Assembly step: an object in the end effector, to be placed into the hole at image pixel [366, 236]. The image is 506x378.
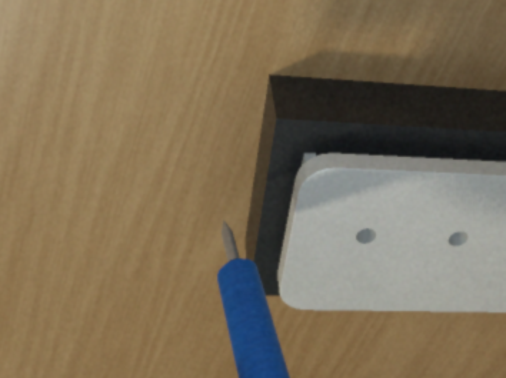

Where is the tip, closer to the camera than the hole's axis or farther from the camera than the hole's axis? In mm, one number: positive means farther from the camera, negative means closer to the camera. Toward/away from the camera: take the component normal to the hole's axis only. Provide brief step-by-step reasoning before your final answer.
Tip at [223, 221], hole at [366, 236]
Gap along the axis ≈ 0.2 mm
Pushed straight in, it lands at [223, 220]
Its miss has a component of 39.5 px closer to the camera
Scale that way ≈ 2.89 px/mm
Offset = 39.5 / 2.89 = 13.7 mm
Answer: -13.7
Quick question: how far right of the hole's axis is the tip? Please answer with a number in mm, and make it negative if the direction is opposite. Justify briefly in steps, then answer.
Tip at [223, 221], hole at [366, 236]
Gap along the axis ≈ 0.2 mm
Pushed straight in, it lands at [223, 220]
Its miss has a component of 137.6 px left
Scale that way ≈ 3.95 px/mm
Offset = 137.6 / 3.95 = 34.8 mm
Answer: -34.8
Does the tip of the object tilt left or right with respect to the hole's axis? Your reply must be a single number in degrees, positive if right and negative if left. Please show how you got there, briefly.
Tip at [223, 221]
30 mm back along its center line: [251, 327]
If it were straight, that would be at [225, 330]
The difference has a component of 25.2 px right
At about 4.99 px/mm, that's 25.2 / 4.99 = 5.1 mm
Its rear end leans asin(5.1 / 30) = 10° that way, so its tip points left
Answer: -10
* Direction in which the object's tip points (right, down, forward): [-0.26, -0.46, 0.85]
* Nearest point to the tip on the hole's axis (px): [366, 236]
